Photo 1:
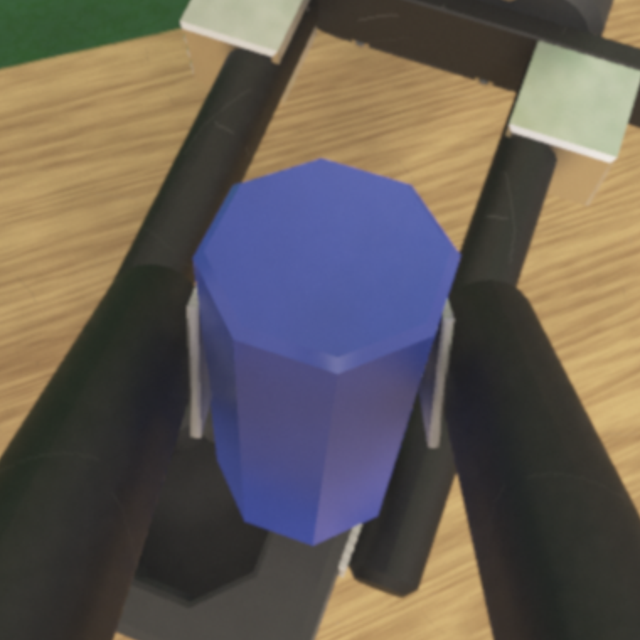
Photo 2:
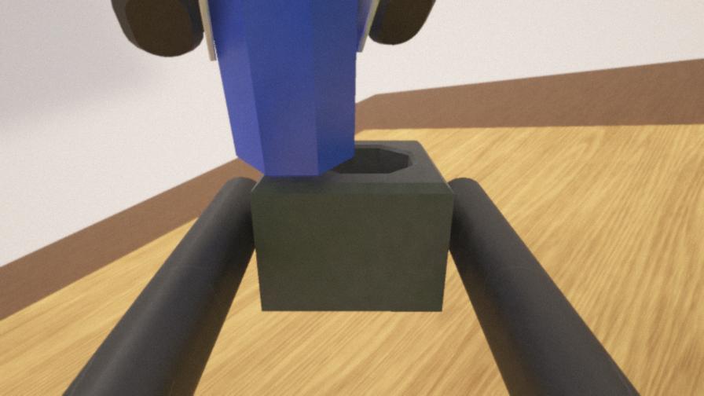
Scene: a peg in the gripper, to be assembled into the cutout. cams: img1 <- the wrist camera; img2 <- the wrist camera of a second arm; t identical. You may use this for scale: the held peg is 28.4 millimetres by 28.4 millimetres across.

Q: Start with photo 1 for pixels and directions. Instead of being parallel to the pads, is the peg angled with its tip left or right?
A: Left
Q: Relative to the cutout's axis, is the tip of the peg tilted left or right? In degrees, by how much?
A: 5° left
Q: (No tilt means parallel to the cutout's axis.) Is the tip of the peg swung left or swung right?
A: It's swung left.
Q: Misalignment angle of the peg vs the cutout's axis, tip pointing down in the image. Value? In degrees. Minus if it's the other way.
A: 15
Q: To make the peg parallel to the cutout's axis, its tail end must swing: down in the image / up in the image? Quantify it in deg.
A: 15° down
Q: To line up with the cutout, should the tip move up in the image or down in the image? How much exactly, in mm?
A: 7.7 mm down
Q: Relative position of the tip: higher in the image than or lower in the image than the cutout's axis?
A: Higher
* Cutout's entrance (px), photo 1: [190, 509]
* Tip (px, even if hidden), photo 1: [308, 459]
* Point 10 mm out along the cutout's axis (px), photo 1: [179, 503]
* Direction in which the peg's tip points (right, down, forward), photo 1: [-0.07, 0.54, 0.84]
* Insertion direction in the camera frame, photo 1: [0.02, 0.31, 0.95]
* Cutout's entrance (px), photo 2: [362, 157]
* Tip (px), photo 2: [297, 147]
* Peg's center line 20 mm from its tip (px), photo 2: [291, 69]
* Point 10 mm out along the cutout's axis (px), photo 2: [363, 123]
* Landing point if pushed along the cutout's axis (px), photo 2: [299, 172]
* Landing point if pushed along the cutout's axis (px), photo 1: [309, 465]
